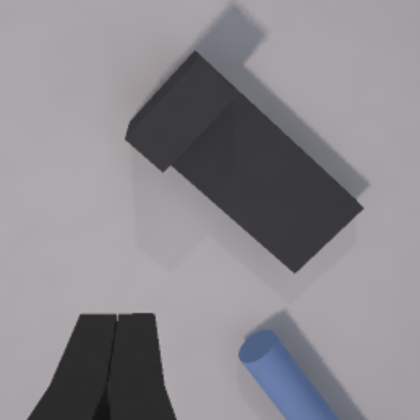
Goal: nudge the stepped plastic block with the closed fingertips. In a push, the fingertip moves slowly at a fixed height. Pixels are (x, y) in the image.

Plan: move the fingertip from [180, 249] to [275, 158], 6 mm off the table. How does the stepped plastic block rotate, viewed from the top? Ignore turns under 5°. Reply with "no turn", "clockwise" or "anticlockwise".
anticlockwise
